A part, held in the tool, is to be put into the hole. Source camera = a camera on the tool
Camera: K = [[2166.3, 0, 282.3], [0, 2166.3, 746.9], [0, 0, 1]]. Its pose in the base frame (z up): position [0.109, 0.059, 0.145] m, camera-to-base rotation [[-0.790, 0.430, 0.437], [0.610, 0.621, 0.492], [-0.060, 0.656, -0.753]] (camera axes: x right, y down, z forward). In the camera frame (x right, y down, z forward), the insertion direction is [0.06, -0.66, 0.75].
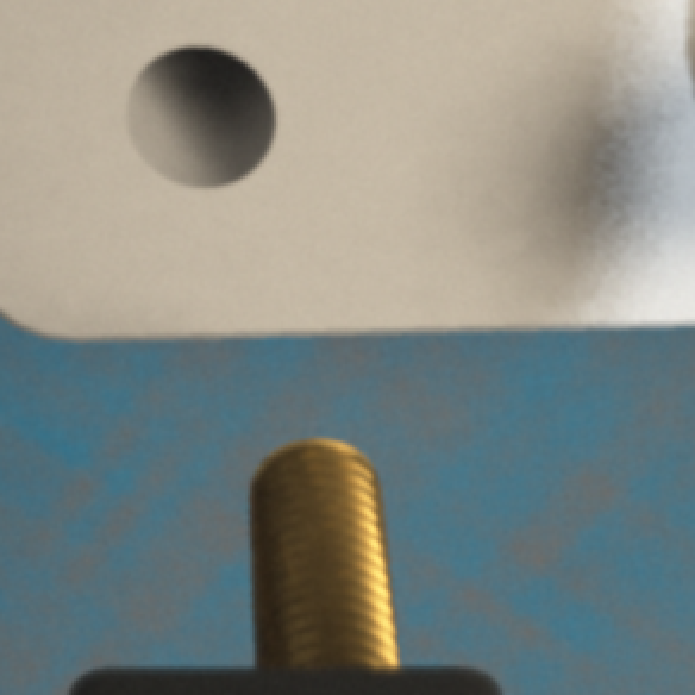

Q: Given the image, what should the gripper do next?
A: Swing the part's back end 6° to the left and 3° toward the viewer, pivoting on its tip. Move the part 7.4 mm to the left and 10.1 mm toward the viewer. Then push it straight in.
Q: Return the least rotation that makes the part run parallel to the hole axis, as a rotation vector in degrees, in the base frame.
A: [6, 2, 0]
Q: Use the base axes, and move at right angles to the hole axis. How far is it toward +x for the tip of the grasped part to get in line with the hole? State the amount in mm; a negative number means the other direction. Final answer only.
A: -2.0
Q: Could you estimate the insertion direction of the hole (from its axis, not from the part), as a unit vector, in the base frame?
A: [0.00, 0.00, -1.00]
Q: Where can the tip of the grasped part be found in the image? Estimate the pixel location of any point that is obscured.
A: (314, 488)
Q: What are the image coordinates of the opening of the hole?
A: (200, 118)
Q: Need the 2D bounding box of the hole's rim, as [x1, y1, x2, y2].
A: [125, 46, 275, 188]
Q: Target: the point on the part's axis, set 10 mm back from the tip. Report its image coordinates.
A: (325, 638)
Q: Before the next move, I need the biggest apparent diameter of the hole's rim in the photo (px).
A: 152 px
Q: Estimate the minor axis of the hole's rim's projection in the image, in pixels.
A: 140 px
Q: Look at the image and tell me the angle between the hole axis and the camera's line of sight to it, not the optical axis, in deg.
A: 25°
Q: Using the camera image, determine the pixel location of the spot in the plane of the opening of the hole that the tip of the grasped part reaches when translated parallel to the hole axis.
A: (327, 333)
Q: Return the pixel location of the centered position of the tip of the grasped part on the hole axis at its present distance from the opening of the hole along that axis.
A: (172, 261)
